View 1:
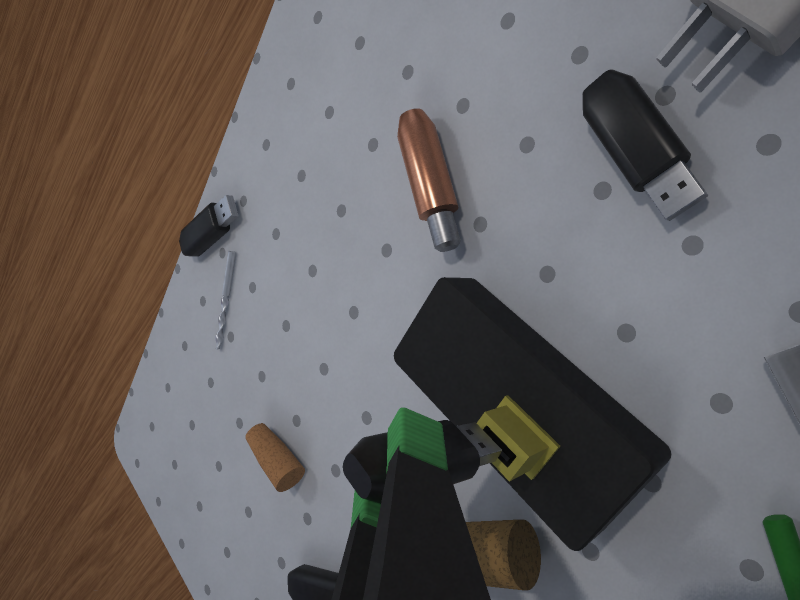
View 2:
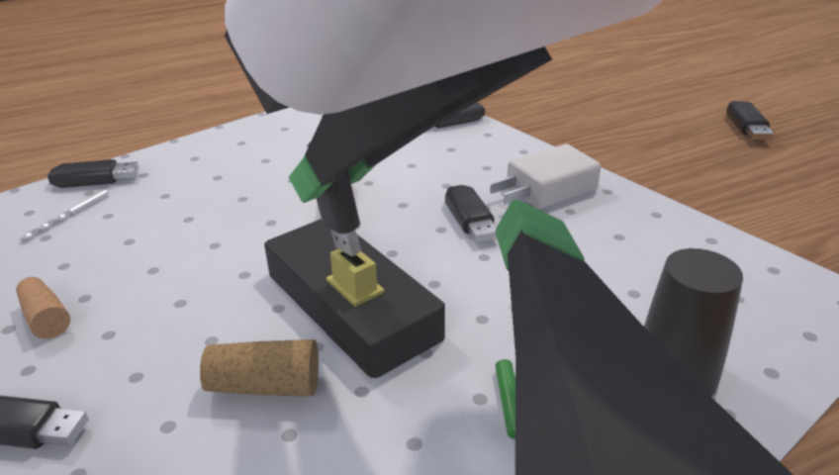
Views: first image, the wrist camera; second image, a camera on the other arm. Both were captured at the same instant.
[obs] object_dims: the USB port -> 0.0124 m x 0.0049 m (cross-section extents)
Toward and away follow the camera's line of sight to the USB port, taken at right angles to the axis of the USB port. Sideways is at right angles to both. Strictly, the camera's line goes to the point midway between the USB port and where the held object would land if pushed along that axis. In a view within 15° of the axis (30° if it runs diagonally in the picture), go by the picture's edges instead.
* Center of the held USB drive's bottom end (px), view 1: [485, 441]
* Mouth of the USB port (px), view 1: [496, 446]
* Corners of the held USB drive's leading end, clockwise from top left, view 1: [475, 421], [502, 450], [495, 461], [468, 432]
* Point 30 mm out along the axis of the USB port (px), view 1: [436, 470]
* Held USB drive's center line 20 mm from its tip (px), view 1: [437, 454]
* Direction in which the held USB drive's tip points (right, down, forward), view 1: [0.74, 0.00, 0.68]
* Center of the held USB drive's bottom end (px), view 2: [348, 249]
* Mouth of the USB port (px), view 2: [352, 257]
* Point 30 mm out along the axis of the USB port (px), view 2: [347, 193]
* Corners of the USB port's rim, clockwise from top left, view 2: [339, 253], [349, 248], [366, 262], [356, 267]
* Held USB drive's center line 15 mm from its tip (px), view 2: [340, 217]
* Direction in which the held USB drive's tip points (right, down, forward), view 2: [0.16, 0.84, 0.52]
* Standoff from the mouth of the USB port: 2.6 mm
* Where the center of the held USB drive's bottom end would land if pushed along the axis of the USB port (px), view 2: [348, 254]
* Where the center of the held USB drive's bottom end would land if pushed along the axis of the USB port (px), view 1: [489, 439]
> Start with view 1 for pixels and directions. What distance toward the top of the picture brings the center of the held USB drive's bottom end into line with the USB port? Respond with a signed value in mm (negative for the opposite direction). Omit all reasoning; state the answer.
-2.5
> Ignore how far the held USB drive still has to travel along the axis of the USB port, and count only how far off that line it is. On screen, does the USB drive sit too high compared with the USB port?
Yes
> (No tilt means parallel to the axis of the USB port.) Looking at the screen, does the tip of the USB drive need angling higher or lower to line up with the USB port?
Higher
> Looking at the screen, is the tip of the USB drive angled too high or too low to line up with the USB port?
Too low
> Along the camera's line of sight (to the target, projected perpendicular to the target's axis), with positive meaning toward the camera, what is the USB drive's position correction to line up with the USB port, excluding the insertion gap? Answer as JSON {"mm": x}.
{"mm": 1.3}
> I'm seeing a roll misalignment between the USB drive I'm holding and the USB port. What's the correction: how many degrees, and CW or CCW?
4° CW
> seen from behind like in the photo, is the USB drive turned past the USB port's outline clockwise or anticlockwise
anticlockwise
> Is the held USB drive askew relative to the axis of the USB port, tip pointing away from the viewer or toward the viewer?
Toward
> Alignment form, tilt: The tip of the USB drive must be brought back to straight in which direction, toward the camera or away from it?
The tip must be brought back 7° away from the camera.
